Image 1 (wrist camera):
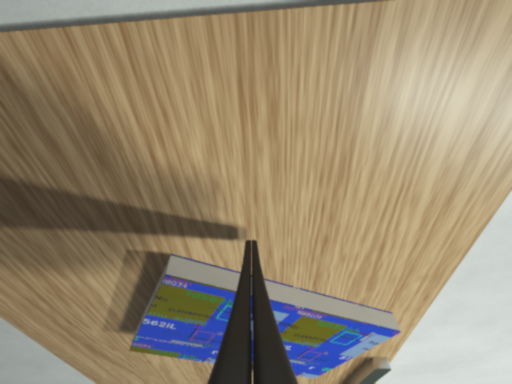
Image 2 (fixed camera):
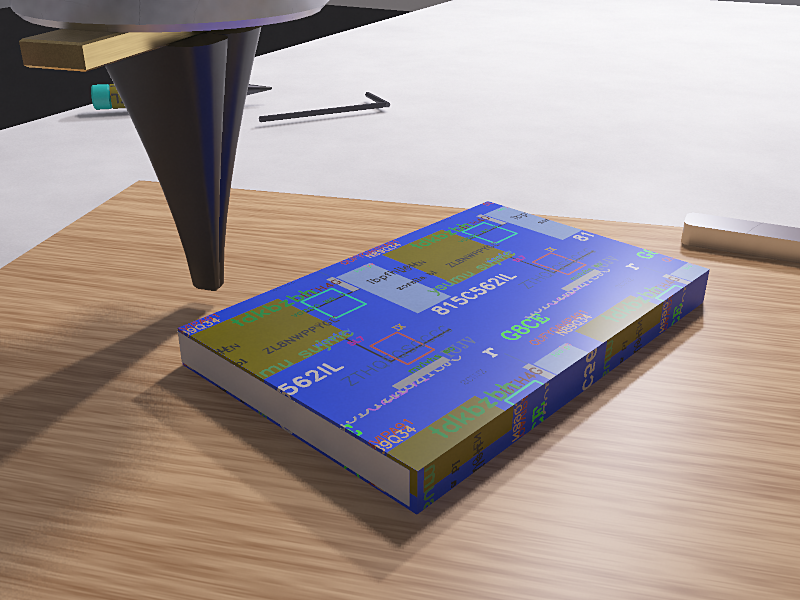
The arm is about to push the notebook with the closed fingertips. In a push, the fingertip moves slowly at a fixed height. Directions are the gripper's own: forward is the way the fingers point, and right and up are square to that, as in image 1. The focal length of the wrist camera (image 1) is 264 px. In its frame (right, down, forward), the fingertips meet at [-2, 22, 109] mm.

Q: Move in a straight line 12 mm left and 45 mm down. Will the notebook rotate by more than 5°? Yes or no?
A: Yes
